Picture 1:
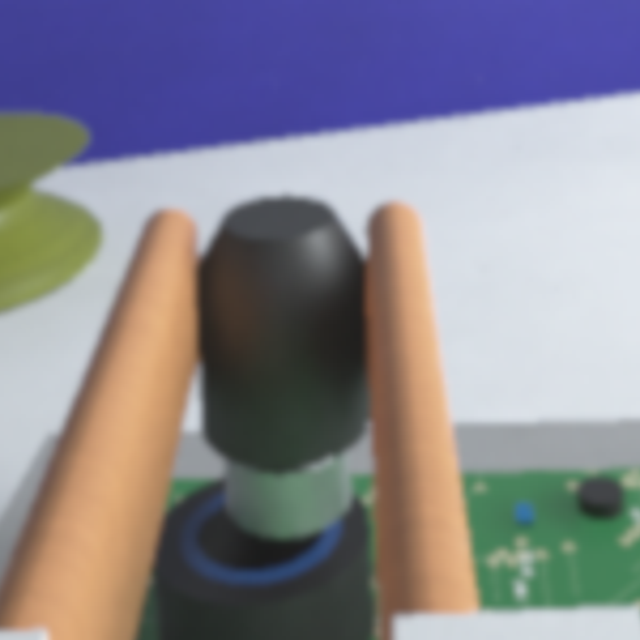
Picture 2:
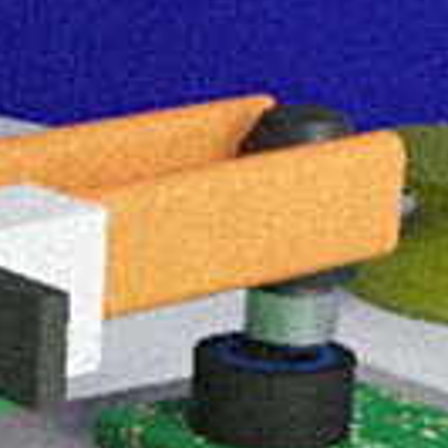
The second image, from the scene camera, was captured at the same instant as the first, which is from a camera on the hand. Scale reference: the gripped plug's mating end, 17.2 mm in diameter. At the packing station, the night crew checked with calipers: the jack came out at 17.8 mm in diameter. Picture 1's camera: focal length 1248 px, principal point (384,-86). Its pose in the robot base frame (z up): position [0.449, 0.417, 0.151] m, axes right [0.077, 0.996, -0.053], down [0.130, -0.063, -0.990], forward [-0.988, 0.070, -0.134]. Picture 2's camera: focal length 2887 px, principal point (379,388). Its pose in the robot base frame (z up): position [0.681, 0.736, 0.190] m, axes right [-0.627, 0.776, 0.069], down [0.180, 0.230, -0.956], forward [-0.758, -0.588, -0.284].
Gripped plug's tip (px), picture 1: (289,513)
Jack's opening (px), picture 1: (261,530)
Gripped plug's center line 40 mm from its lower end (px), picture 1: (279,239)
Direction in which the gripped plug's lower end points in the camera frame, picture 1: [0.02, 0.99, 0.16]
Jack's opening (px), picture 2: (274,351)
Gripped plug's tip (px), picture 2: (289,343)
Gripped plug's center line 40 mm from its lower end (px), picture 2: (304,130)
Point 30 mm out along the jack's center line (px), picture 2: (284,193)
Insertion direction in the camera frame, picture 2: [-0.07, 0.96, 0.28]
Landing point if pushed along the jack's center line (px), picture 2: (288,357)
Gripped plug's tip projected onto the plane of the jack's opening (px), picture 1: (290,532)
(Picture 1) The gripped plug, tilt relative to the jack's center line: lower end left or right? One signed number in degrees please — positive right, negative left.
-2
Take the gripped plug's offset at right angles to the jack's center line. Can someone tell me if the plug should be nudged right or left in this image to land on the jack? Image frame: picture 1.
It should be nudged left.
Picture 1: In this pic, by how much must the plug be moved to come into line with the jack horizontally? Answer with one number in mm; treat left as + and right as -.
+4 mm
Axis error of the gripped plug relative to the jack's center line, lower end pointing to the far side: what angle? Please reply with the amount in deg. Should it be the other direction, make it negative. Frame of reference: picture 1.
1
